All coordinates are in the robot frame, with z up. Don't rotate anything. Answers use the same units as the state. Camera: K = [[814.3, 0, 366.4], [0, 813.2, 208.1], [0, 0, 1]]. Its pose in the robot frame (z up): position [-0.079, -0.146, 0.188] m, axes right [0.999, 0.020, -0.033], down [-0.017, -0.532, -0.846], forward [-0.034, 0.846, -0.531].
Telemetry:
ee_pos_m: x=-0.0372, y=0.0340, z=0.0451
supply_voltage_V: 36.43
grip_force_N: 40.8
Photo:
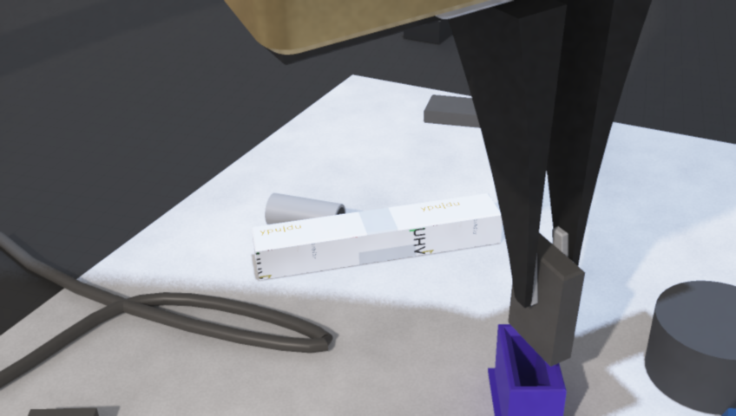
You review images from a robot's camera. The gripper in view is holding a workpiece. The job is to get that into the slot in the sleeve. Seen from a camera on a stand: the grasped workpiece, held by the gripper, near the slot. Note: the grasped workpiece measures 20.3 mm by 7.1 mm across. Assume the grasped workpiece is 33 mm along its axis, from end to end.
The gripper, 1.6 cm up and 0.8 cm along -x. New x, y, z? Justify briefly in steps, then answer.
Now at x=-0.0372, y=0.0340, z=0.0451
Move by x=-0.0080, y=0.0000, z=0.0160
x: -0.0372 - 0.0080 = -0.0452
y: 0.0340 + 0.0000 = 0.0340
z: 0.0451 + 0.0160 = 0.0611
Answer: x=-0.0452, y=0.0340, z=0.0611
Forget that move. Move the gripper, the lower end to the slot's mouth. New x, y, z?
x=-0.0391, y=0.0339, z=0.0398
